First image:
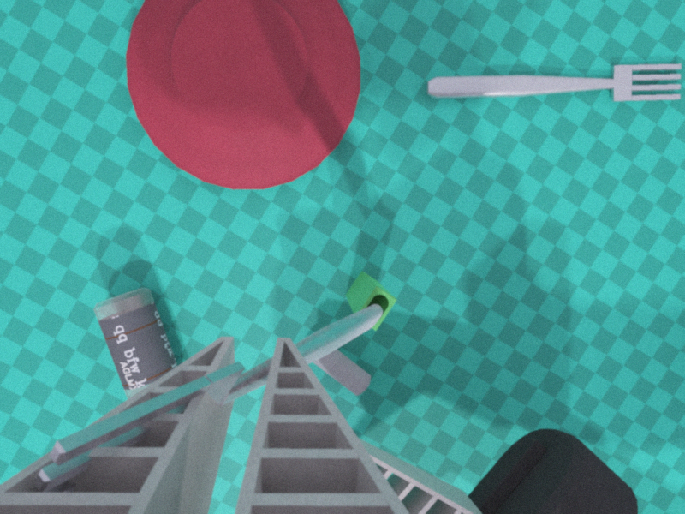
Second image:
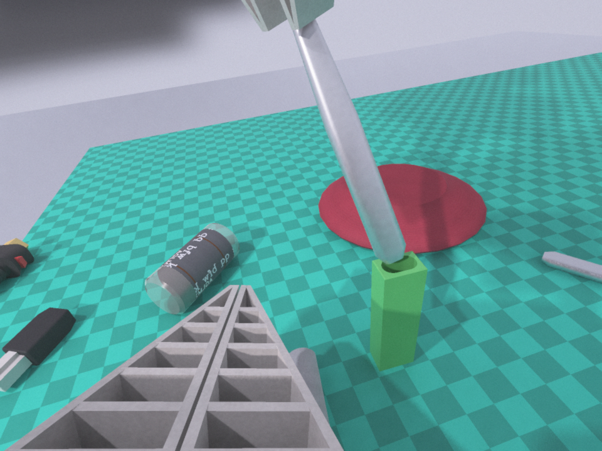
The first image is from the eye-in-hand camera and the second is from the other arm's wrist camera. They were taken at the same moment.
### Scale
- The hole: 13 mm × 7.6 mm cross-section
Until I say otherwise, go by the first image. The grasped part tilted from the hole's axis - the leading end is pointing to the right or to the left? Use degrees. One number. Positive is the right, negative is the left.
26
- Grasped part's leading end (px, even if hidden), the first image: (375, 314)
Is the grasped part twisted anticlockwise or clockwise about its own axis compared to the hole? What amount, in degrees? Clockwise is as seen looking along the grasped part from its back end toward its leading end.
Clockwise, 2 deg
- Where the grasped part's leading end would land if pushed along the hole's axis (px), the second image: (393, 266)
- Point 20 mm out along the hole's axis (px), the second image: (403, 218)
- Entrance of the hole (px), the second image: (399, 264)
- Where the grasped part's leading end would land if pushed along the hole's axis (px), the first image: (374, 313)
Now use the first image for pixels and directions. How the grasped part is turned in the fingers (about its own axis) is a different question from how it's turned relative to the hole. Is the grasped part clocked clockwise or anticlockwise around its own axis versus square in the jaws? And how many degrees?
Clockwise, 35 deg
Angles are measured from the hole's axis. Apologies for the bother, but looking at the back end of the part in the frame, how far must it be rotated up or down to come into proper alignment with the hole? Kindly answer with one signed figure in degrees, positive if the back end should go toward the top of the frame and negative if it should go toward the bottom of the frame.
-2°
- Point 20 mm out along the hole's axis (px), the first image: (383, 319)
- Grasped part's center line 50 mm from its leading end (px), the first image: (325, 341)
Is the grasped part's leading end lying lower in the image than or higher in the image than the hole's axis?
Lower
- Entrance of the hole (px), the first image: (376, 308)
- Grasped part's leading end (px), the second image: (394, 259)
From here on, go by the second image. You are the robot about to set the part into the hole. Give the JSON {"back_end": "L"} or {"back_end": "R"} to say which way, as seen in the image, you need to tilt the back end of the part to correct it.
{"back_end": "R"}
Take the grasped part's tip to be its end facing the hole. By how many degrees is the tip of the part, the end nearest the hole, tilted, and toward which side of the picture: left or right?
23° to the right
